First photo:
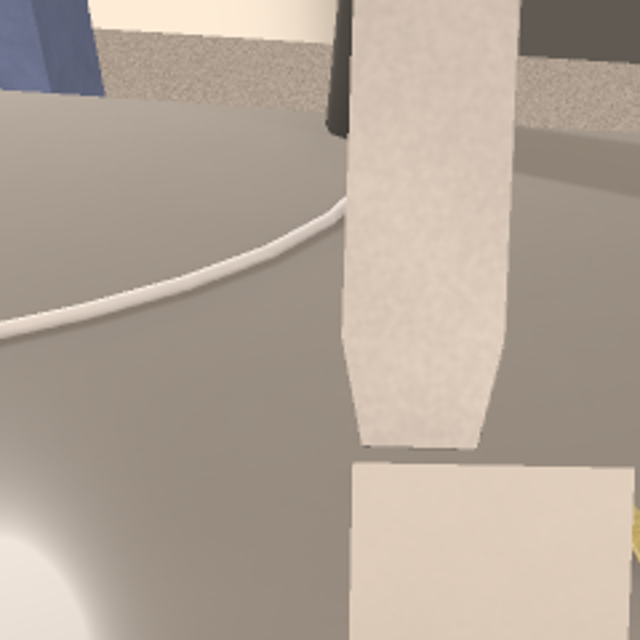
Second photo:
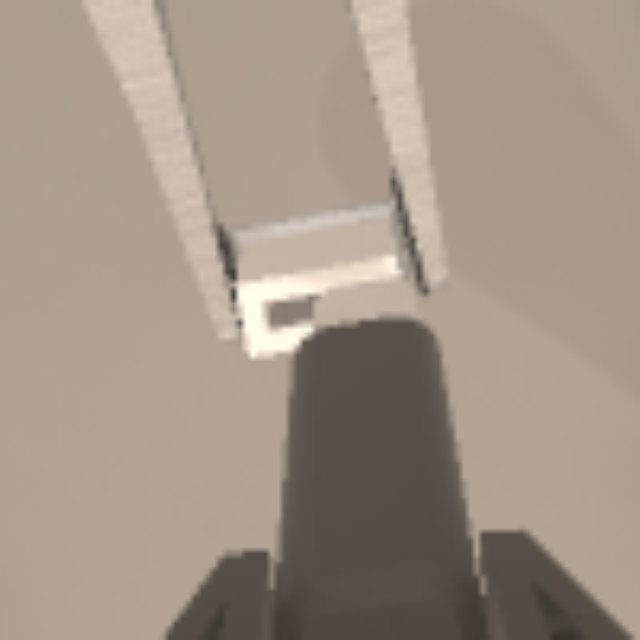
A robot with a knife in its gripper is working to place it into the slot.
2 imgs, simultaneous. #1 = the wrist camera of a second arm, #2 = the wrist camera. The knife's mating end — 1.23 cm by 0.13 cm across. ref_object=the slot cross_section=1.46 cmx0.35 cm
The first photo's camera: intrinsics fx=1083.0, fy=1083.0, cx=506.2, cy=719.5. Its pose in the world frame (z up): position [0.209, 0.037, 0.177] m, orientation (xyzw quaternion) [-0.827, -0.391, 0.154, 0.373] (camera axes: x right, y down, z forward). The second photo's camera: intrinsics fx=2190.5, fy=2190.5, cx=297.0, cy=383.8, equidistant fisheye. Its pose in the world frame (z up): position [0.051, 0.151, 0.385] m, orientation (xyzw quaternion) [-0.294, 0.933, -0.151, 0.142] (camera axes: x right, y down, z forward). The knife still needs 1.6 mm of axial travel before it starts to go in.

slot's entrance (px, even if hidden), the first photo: (497, 475)
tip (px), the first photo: (419, 448)
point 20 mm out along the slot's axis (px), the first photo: (506, 211)
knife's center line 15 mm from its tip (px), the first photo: (427, 245)
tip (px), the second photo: (364, 284)
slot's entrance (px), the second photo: (322, 307)
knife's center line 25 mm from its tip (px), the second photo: (366, 334)
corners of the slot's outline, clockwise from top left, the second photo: (263, 304), (376, 283), (380, 310), (268, 330)
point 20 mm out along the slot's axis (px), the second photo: (322, 346)
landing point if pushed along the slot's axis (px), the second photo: (363, 281)
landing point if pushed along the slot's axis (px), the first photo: (419, 469)

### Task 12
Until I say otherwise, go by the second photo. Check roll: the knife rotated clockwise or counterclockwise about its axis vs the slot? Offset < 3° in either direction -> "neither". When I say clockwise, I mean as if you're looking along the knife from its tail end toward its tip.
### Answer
neither

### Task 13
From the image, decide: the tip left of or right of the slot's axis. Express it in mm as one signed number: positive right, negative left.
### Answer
5

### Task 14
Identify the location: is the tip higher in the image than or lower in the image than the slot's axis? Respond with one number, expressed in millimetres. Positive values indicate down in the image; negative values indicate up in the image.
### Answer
-3

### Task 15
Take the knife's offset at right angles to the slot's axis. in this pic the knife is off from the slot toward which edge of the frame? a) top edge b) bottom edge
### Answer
a

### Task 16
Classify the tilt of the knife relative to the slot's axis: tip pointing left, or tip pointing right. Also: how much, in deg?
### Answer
1° right

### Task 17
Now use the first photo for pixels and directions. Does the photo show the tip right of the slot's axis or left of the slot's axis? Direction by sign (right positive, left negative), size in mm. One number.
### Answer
-6

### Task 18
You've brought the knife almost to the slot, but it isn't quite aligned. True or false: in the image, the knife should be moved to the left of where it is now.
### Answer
False
